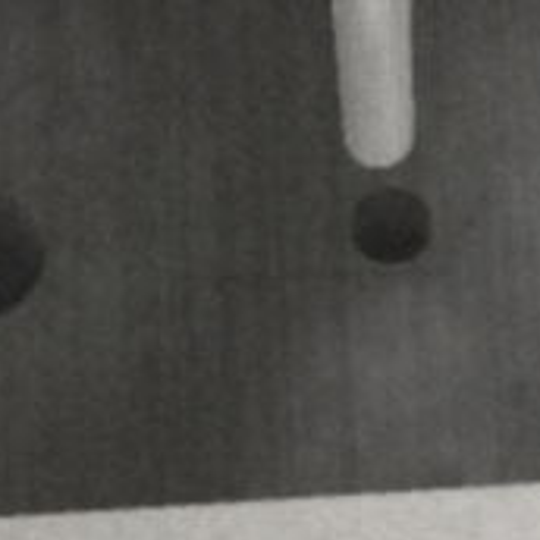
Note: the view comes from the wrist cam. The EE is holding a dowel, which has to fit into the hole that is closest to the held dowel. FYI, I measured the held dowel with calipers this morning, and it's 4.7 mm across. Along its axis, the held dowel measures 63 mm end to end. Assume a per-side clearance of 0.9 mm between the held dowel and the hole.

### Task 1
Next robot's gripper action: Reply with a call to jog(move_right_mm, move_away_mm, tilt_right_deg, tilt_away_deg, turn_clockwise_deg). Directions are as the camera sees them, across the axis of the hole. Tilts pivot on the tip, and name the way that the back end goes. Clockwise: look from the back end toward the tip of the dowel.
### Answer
jog(0.5, 0.3, 0, 0, 0)
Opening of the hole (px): [390, 225]
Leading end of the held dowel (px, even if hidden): [379, 139]
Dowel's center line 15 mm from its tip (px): [371, 9]
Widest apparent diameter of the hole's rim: 85 px
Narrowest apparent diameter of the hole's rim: 77 px
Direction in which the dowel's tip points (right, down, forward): [0.07, 0.21, 0.98]
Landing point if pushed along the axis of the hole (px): [384, 229]
